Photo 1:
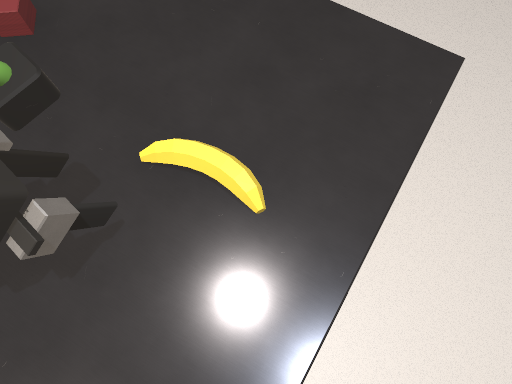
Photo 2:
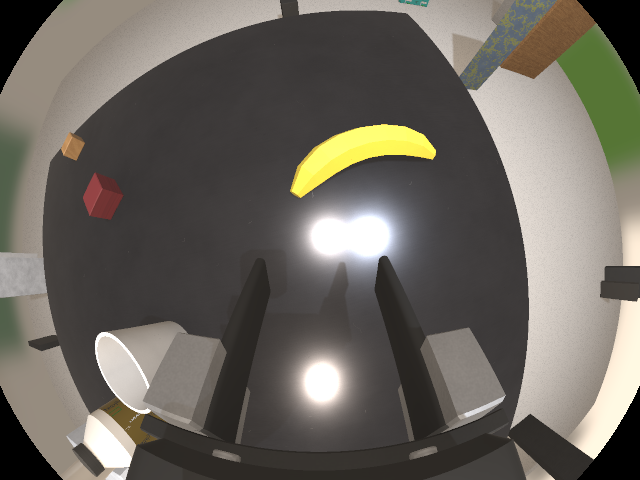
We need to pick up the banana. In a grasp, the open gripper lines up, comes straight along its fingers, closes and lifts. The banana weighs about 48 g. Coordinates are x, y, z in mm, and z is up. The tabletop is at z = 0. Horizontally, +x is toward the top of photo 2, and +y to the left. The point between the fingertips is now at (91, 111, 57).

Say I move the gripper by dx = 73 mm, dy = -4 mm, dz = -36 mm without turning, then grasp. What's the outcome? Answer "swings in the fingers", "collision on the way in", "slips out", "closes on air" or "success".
slips out

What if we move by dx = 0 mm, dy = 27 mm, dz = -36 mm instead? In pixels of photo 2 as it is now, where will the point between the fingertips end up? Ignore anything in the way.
(281, 269)

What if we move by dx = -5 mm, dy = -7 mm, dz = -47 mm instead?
(332, 276)

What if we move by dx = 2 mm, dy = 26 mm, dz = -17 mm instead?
(277, 269)

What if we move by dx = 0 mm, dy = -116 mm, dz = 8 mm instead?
(511, 268)

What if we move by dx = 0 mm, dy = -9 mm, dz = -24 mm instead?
(337, 271)

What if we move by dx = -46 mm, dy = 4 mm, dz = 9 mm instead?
(313, 368)

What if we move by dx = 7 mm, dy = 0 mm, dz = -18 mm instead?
(322, 260)
